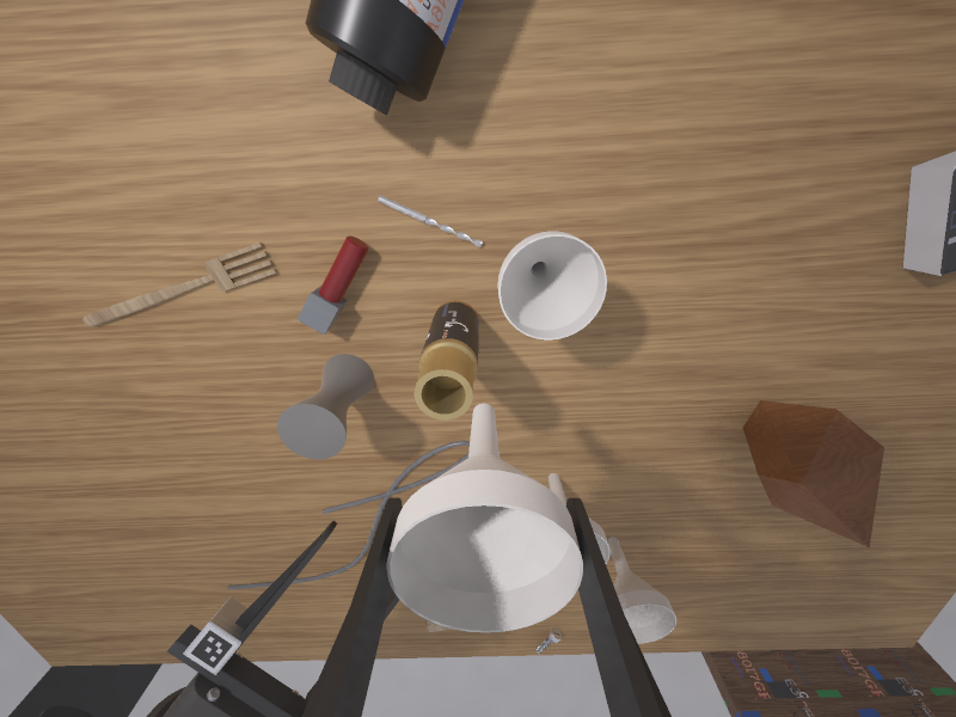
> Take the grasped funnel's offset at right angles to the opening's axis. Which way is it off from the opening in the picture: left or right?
Right
